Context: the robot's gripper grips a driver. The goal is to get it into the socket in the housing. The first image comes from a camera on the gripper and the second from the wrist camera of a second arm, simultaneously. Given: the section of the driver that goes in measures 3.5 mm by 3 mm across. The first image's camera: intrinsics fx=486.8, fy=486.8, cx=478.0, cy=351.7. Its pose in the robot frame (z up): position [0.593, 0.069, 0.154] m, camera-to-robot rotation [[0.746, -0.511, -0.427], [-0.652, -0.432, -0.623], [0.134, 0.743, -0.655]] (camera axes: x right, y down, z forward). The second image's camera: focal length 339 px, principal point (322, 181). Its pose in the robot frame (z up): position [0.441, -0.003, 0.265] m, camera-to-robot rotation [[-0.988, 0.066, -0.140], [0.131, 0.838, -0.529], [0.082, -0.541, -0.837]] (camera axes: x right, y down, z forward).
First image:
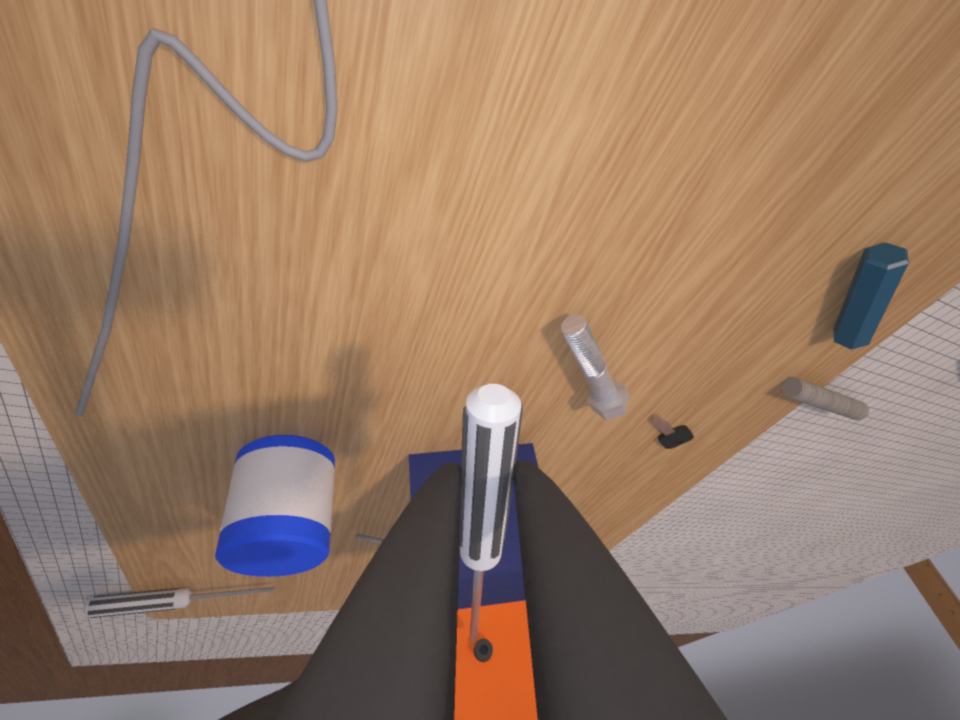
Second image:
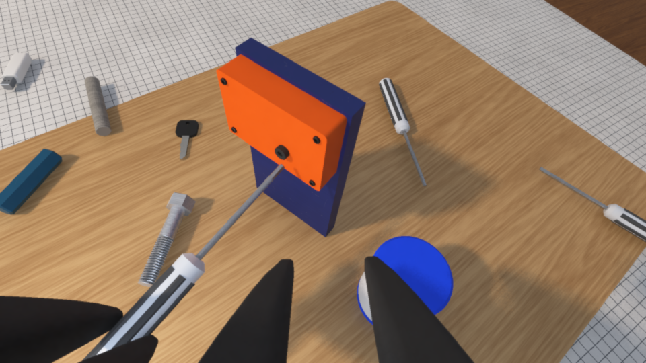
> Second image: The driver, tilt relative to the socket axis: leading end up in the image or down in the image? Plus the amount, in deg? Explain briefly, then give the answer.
Leading end at (282, 165)
50 mm back along its center line: (220, 233)
If it were straight, that would be at (217, 228)
The difference has a component of 6.6 px down in the image
At about 1.97 px/mm, that's 6.6 / 1.97 = 3.4 mm
Its back end leans asin(3.4 / 50) = 4° that way, so its leading end points up in the image
Answer: 4° up
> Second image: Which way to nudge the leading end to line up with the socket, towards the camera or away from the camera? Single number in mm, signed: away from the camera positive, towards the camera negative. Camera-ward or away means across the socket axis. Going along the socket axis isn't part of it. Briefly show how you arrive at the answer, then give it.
Leading end at (282, 165), socket at (279, 154)
Gap along the axis ≈ 2.5 mm
Pushed straight in, it lands at (285, 162)
Its miss has a component of 1.6 px away from the camera
Scale that way ≈ 0.79 px/mm
Offset = 1.6 / 0.79 = 2.0 mm
Answer: -2.0
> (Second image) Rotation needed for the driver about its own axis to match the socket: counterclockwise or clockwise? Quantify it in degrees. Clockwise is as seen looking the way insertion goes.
Hard to tell from this view: probably between 12° clockwise and 17° counterclockwise. A closer look or another angle would help.
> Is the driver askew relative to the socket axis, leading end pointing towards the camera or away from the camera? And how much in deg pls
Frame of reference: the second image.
10° towards
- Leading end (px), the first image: (473, 638)
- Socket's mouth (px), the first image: (483, 649)
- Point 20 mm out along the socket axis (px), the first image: (486, 638)
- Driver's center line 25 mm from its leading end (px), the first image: (475, 610)
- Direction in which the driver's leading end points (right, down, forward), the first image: [-0.05, 0.80, 0.60]
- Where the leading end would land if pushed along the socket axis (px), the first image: (472, 639)
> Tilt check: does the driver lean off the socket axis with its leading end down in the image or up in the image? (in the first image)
Down
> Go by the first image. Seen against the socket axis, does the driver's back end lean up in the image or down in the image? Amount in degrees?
11° up
